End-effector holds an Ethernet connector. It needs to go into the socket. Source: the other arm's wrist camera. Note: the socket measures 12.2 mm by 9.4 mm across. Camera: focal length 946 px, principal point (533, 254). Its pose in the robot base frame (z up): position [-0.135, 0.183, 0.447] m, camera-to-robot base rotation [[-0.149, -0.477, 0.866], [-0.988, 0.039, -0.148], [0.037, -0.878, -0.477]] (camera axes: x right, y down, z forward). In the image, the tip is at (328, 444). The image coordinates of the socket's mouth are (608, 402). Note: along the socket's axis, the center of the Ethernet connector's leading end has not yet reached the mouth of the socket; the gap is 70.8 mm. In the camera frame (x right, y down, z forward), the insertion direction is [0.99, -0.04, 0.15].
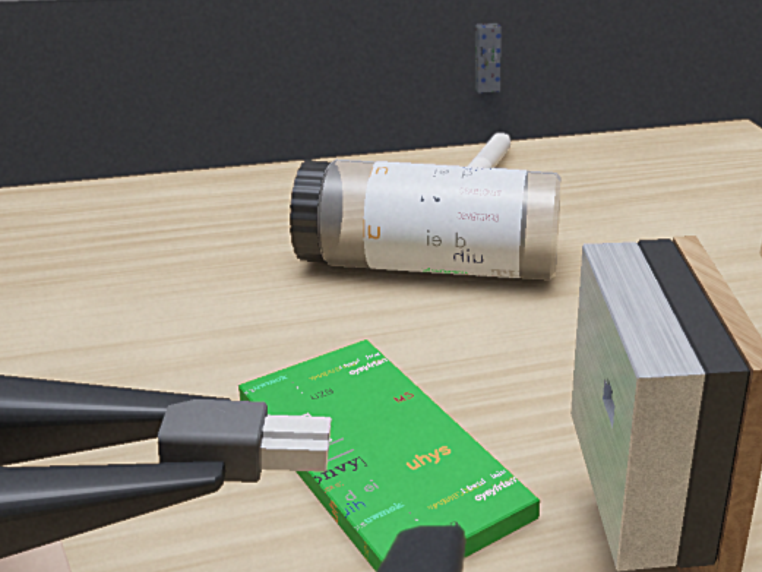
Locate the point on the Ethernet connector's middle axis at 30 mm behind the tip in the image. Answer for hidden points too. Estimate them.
(196, 439)

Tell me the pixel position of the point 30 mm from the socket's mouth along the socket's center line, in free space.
(494, 409)

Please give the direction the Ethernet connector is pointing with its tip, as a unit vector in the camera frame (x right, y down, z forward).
[0.98, 0.07, 0.17]

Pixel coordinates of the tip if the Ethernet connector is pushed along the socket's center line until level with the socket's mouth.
(620, 424)

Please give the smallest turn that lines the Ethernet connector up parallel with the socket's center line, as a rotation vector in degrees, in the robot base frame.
[-6, 0, 2]

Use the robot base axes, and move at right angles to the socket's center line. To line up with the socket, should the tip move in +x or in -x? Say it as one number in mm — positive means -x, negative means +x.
-12.5

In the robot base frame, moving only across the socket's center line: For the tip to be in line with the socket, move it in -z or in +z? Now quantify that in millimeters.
-z, 2.7 mm

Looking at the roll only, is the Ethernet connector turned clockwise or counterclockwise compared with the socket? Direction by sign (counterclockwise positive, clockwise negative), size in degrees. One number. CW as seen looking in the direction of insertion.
-1.3

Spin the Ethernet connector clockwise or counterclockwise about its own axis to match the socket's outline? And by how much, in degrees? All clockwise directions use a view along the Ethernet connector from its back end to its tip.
Counterclockwise, 1.3°

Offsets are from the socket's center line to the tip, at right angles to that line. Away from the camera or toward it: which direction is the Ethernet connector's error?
Toward the camera.

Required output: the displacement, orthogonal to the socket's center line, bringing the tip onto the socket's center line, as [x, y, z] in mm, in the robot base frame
[12.5, 0.0, -2.7]

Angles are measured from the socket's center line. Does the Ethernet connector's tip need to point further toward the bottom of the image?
No

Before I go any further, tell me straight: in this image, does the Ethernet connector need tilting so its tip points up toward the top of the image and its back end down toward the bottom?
Yes

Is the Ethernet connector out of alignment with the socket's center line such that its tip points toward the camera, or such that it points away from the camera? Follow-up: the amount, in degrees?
Away, 2.2°
